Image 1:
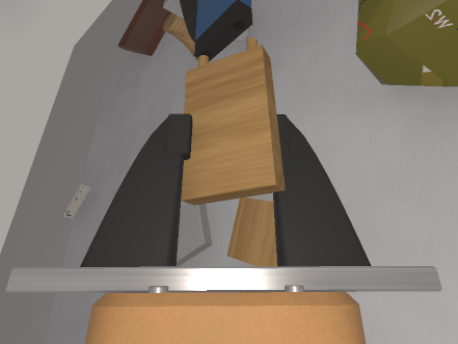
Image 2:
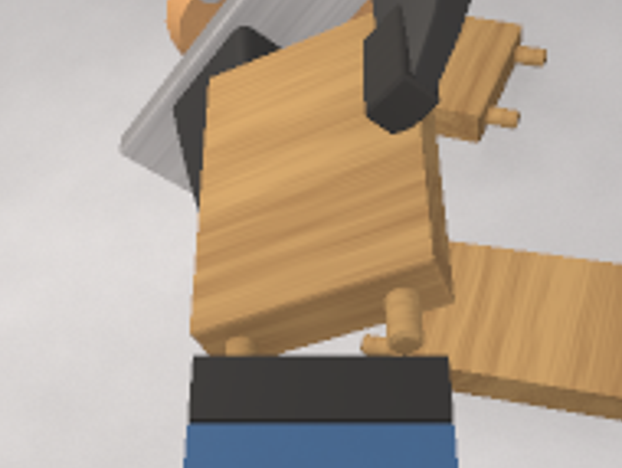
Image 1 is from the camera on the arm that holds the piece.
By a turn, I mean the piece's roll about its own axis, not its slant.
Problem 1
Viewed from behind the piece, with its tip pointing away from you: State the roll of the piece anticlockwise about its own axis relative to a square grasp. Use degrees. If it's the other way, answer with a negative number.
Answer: 27.8

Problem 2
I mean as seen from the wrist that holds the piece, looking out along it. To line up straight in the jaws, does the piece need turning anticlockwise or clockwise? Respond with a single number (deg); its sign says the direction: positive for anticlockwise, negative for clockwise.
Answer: -27.8

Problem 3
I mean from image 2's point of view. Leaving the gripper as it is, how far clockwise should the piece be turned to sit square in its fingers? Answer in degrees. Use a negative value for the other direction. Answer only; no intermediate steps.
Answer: -27.8

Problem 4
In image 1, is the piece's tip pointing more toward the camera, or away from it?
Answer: away

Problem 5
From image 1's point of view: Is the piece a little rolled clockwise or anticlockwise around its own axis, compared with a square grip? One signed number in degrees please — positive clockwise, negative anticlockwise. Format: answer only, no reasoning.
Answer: -27.8
